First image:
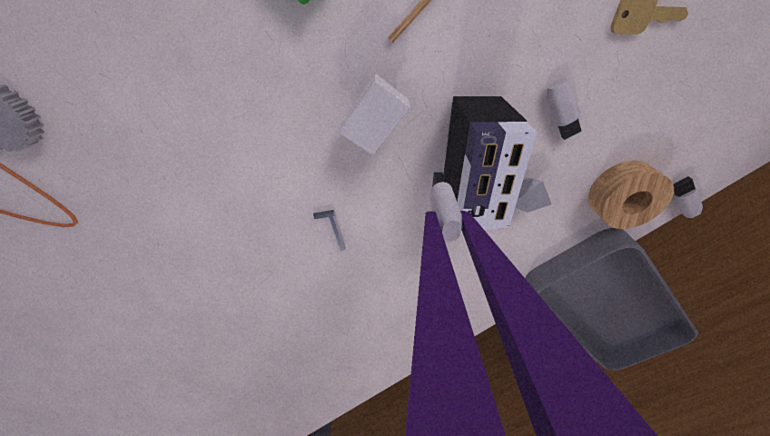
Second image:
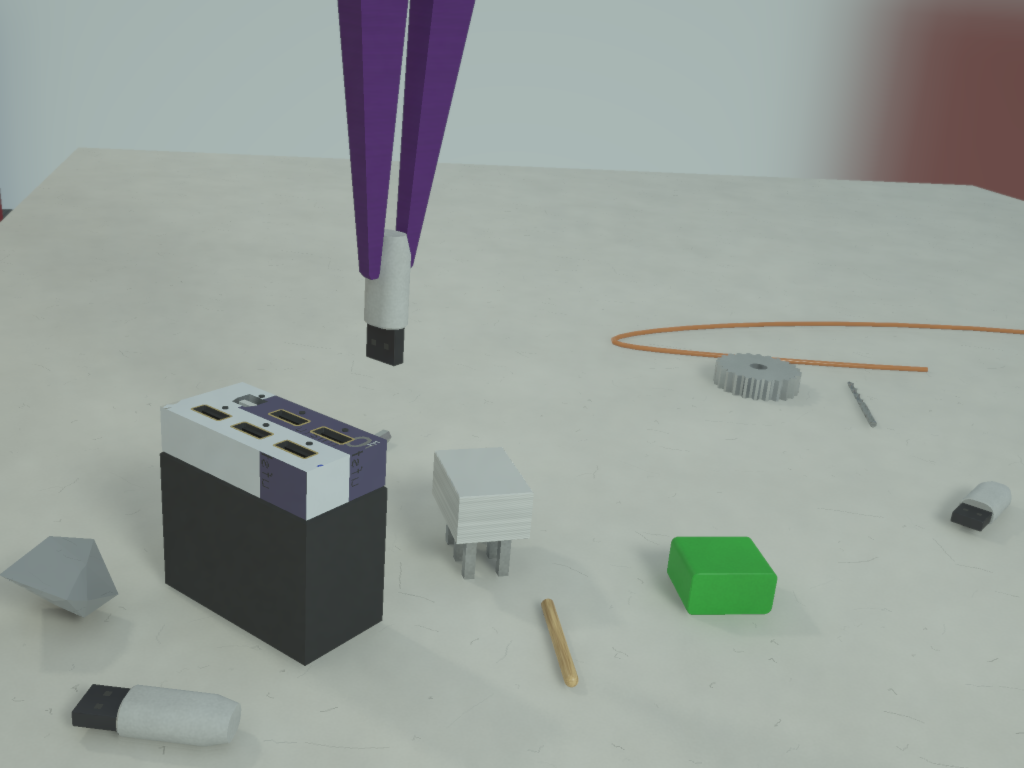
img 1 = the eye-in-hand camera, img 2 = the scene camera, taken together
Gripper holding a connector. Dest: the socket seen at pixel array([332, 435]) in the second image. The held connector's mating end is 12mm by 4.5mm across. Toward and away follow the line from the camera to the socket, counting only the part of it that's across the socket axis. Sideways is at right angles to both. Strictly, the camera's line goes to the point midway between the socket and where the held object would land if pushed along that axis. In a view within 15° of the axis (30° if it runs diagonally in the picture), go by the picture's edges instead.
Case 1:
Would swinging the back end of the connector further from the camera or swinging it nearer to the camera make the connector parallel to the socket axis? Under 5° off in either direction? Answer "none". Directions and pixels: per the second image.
none
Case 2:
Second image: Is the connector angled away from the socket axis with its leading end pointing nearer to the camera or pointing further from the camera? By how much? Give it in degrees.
0.0°
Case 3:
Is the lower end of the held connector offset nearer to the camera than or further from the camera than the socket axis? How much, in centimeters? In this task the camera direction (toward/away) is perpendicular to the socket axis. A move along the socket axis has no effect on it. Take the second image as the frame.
Further, 2.69 cm
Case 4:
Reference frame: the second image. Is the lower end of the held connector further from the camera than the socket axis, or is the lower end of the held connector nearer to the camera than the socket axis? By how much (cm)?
Further, 2.69 cm
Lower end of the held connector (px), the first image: (437, 182)
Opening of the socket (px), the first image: (489, 155)
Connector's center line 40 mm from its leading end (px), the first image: (451, 230)
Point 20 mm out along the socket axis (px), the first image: (501, 173)
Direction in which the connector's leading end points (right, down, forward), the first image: [-0.02, -0.59, 0.81]
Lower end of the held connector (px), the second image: (384, 360)
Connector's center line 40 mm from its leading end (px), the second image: (389, 233)
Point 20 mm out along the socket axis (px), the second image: (333, 370)
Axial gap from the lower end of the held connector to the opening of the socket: 1.41 cm
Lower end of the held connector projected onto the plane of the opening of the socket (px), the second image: (382, 402)
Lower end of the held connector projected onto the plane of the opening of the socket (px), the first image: (433, 169)
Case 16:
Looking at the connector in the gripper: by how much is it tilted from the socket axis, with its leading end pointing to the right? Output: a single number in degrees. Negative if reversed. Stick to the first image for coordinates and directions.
0.0
